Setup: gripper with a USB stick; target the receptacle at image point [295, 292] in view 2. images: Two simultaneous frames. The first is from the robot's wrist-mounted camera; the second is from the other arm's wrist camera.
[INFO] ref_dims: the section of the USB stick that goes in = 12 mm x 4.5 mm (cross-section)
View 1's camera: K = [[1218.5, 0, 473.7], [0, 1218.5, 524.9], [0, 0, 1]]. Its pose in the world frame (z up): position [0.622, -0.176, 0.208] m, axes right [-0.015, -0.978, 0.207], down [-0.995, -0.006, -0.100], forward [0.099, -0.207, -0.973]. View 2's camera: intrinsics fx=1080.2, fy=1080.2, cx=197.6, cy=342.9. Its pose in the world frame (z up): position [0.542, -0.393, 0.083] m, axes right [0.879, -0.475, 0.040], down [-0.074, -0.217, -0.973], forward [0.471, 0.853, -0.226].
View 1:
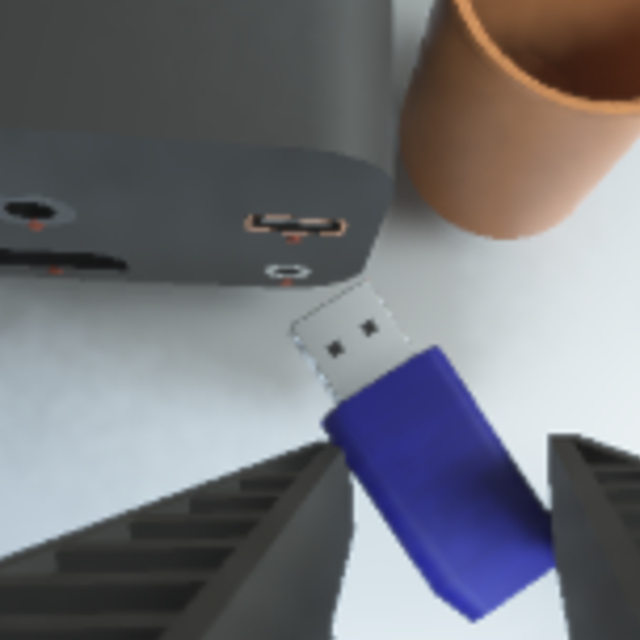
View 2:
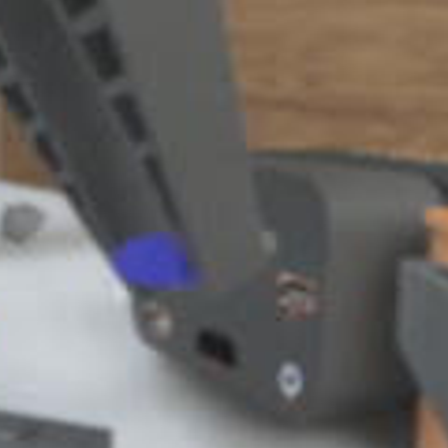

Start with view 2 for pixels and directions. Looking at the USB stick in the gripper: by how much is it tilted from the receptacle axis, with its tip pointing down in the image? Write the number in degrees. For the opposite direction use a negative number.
-6

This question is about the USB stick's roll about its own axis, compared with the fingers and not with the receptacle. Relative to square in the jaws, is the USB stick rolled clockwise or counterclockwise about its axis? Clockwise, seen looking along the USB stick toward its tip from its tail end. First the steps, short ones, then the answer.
Across its tip, its midline runs from (249, 250) to (250, 230)
Square in the fingers, that would run from (251, 250) to (247, 230)
So it's rolled about 14° clockwise
Answer: Clockwise

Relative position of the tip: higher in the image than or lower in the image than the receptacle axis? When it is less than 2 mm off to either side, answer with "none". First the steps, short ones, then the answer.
Tip at (249, 240), receptacle at (295, 292)
Gap along the axis ≈ 15.1 mm
Pushed straight in, it lands at (306, 238)
Its miss has a component of 52.5 px up in the image
Scale that way ≈ 4.34 px/mm
Offset = 52.5 / 4.34 = 12.1 mm
Answer: Higher

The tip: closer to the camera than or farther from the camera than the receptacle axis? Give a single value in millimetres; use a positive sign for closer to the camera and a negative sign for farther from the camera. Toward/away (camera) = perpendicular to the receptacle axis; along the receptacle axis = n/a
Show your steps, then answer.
View 2: tip at (249, 240), receptacle at (295, 292)
View 1: tip at (326, 305), receptacle at (296, 225)
Let g be the gap along the axis, d the offset away from view 2's camera, and s the offset downward in view 2
s ≈ -12.1 mm
In view 2 it looks 9.5 mm out along the axis: 0.83 g + 0.55 d + 0.02 s = 9.5
In view 1 it looks 3.9 mm across the axis (right is positive): -0.99 d + 0.12 s = 3.9
Solving: g = 15.3 mm, d = -5.4 mm
Answer: 5.4

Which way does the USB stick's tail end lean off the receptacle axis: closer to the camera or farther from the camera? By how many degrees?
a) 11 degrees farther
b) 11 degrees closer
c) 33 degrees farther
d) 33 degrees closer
d

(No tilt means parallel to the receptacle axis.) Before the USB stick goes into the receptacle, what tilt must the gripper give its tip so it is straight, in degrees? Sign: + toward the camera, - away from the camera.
+33°
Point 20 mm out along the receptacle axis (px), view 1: (296, 364)
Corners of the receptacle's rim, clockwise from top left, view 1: (251, 216), (342, 222), (339, 234), (250, 229)
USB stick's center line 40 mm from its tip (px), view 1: (495, 559)
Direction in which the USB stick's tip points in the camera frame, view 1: [-0.55, -0.83, -0.04]
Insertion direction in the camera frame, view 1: [-0.01, -0.99, 0.10]
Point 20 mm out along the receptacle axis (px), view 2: (221, 296)
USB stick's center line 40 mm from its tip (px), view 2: (160, 263)
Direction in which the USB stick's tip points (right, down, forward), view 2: [0.47, -0.19, 0.86]
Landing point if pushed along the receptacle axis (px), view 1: (326, 193)

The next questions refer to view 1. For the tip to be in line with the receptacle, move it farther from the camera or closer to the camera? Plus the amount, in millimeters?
Farther, 12.6 mm

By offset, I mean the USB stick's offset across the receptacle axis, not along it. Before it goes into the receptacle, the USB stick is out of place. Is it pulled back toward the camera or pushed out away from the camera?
Pulled back
